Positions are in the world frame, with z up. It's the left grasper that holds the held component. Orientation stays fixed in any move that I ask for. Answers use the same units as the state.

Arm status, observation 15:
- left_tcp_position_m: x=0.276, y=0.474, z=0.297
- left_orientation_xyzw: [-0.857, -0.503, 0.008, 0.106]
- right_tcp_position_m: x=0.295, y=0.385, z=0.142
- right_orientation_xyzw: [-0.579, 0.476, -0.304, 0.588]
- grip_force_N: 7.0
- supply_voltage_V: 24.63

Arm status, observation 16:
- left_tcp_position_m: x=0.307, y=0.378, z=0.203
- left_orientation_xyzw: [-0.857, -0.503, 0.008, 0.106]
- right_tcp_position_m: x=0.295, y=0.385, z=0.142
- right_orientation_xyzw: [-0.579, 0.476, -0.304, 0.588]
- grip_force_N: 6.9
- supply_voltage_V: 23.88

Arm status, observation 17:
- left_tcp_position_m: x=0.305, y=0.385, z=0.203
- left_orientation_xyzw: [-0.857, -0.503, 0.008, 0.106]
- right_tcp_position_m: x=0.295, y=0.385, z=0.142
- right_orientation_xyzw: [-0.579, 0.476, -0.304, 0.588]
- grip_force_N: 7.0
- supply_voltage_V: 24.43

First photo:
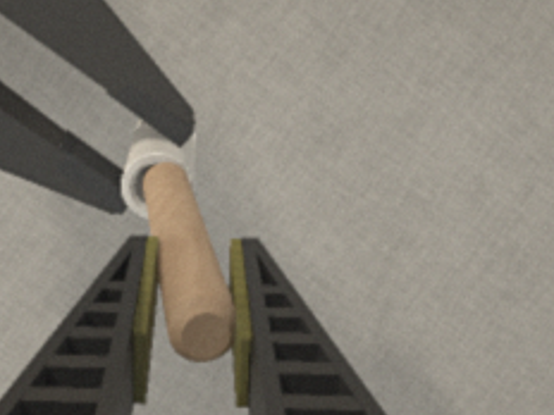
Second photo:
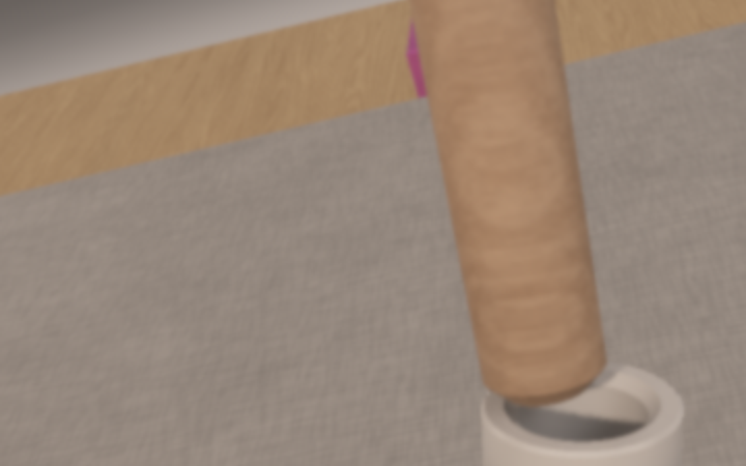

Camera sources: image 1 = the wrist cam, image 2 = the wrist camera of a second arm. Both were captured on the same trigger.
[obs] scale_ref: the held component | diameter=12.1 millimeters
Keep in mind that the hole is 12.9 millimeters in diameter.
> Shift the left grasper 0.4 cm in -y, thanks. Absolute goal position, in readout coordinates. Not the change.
x=0.305, y=0.381, z=0.203
